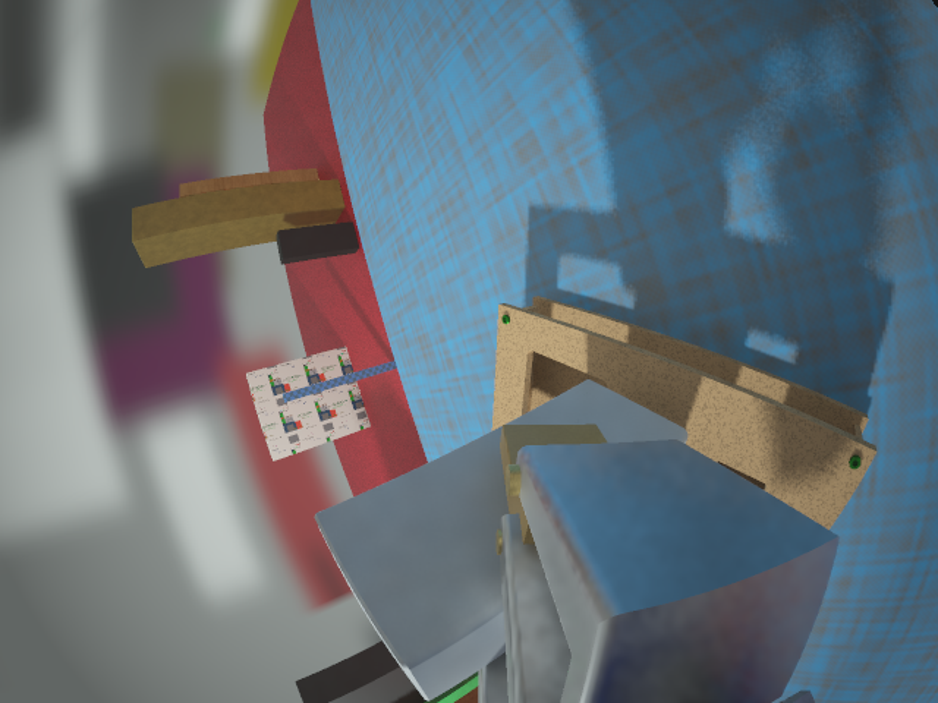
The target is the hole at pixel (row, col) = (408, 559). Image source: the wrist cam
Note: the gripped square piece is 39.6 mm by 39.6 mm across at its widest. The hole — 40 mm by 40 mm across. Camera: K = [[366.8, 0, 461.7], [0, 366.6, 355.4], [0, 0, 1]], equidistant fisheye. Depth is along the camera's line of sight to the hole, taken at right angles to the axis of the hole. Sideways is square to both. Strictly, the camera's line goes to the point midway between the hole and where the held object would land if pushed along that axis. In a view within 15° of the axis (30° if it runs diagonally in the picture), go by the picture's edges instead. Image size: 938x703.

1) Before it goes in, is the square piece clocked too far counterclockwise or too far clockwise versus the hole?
clockwise
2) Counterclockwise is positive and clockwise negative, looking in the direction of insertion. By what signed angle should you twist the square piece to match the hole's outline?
+2°
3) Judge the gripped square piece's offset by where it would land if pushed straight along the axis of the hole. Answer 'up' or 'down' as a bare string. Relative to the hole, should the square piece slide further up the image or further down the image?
up
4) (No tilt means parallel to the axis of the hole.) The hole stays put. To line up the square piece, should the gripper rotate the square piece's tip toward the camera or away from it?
Rotate the tip 4° away from the camera.
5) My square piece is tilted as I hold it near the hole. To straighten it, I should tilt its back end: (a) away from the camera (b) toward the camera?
b
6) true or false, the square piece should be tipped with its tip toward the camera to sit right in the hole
false
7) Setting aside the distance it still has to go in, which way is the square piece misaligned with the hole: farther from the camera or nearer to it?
Nearer
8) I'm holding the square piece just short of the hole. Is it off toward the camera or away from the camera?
It's off toward the camera.
